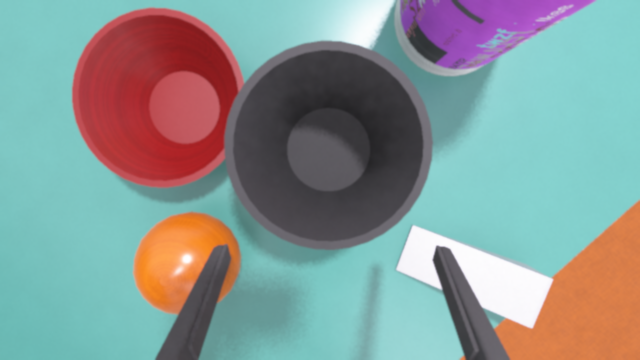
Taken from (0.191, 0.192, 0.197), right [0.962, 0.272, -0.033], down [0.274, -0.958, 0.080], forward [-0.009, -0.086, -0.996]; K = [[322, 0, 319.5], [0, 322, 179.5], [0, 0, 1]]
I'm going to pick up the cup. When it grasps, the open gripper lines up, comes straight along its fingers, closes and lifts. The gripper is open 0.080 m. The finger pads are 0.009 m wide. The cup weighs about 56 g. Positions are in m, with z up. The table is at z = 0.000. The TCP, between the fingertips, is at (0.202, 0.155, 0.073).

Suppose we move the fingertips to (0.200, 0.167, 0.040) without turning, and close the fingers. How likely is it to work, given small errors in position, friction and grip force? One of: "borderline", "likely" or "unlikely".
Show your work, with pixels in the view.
Open fingertips: (253, 207) and (415, 207)
Their height above the table: 0.040 m
Way in: clear.
The fingers overlap it by 0.028 m from their tips.
They meet a corner or a slope.
That's too steep for friction to hold.
Answer: unlikely

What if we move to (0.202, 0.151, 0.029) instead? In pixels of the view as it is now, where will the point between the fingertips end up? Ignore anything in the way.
(329, 234)

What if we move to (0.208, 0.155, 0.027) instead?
(342, 229)

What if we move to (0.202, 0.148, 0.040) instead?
(327, 243)

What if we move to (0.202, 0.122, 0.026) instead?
(314, 281)

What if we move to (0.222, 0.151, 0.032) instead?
(367, 245)

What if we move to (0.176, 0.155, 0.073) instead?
(268, 234)

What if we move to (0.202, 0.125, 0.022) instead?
(316, 273)

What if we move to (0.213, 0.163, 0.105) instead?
(374, 269)
